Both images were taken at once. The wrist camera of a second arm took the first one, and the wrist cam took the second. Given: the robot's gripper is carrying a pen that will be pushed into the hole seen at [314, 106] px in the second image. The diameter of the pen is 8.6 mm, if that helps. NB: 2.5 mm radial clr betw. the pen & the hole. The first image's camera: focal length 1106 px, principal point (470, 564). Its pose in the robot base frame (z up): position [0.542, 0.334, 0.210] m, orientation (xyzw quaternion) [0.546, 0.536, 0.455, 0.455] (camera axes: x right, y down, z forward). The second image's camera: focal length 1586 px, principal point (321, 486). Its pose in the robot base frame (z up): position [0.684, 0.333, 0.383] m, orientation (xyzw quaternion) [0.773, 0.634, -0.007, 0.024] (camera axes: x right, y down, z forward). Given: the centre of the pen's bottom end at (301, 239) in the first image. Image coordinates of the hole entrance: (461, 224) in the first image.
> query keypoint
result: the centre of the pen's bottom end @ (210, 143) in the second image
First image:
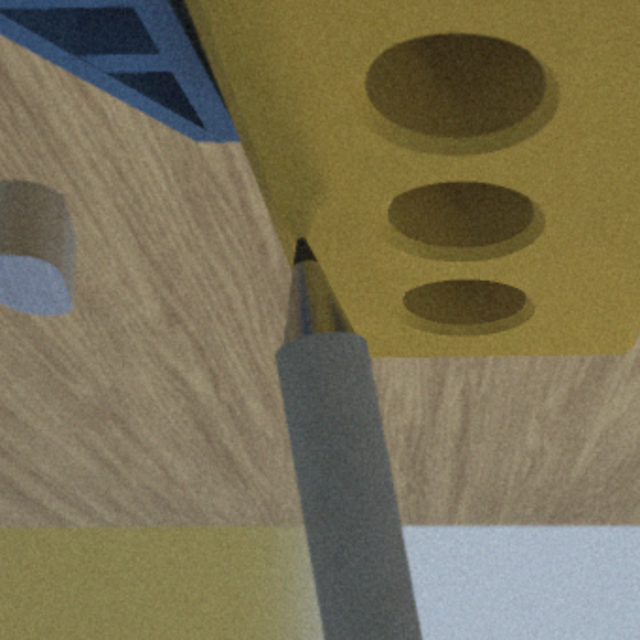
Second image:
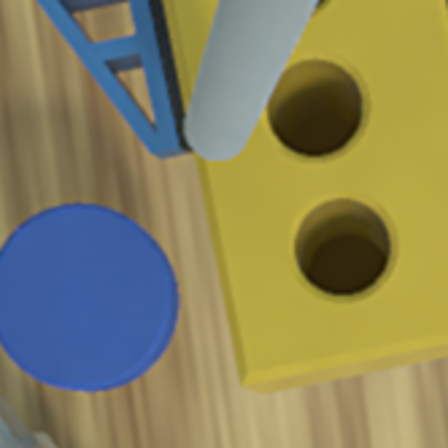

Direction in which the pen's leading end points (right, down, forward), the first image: [-0.19, -0.97, 0.14]
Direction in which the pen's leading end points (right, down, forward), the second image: [-0.14, -0.02, 0.99]
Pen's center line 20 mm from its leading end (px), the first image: (338, 442)

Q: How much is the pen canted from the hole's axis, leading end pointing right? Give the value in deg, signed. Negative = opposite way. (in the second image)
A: -11

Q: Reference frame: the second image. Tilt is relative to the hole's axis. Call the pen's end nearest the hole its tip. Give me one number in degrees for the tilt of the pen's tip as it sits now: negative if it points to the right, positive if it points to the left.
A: +11°
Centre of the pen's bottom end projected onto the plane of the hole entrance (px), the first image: (301, 237)
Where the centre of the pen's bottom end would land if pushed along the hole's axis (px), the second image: (211, 143)

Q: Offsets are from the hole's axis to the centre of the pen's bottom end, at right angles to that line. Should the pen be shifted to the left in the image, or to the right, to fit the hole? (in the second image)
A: It should be shifted to the right.

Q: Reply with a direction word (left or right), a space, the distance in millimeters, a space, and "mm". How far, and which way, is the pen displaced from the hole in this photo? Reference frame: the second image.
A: left 14.4 mm

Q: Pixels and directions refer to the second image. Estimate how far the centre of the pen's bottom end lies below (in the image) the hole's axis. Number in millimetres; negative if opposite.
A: 5.0

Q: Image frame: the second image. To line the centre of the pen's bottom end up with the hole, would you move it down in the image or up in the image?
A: Up
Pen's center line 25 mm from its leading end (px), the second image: (225, 105)
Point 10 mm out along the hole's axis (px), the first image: (462, 327)
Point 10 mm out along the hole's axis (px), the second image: (311, 90)

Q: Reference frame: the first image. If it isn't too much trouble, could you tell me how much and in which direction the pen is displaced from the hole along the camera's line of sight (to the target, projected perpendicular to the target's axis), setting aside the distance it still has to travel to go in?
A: 3.5 mm away from the camera
